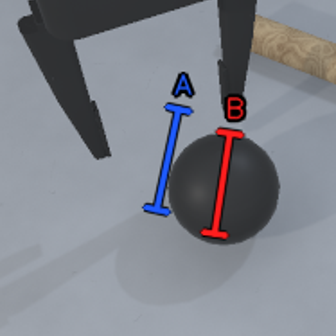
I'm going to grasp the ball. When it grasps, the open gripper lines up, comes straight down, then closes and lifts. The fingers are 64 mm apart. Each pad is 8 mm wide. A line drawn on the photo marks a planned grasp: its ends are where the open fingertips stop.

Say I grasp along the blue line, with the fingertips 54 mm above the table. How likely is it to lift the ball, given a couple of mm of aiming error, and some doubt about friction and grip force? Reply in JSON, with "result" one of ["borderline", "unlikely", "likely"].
{"result": "unlikely"}
